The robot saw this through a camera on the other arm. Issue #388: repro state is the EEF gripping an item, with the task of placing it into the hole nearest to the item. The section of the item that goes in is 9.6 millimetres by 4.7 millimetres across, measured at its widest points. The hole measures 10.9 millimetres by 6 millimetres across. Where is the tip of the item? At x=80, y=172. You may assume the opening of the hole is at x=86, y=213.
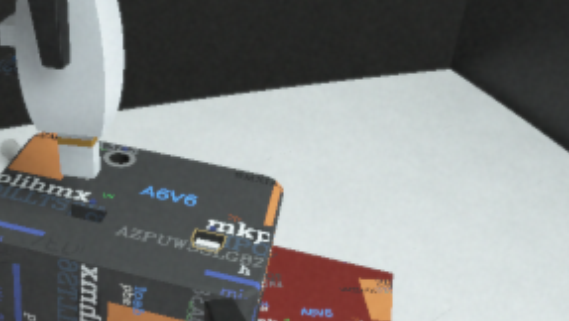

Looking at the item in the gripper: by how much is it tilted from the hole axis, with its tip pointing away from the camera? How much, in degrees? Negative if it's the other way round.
-3
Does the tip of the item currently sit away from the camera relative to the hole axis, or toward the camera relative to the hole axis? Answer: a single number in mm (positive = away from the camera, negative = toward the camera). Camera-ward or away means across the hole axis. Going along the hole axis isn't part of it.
-2.0
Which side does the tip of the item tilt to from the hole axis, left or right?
Right
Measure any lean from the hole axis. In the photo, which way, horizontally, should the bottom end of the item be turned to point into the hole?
Left
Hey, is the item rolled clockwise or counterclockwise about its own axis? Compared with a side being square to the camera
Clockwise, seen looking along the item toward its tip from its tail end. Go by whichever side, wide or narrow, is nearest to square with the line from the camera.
Clockwise
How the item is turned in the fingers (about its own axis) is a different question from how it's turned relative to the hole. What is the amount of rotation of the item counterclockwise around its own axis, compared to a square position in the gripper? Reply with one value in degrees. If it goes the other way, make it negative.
5
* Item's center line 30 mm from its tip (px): x=71, y=69
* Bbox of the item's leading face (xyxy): [62, 167, 99, 178]
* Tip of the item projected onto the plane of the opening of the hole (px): x=79, y=217
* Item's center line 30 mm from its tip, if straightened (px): x=83, y=71
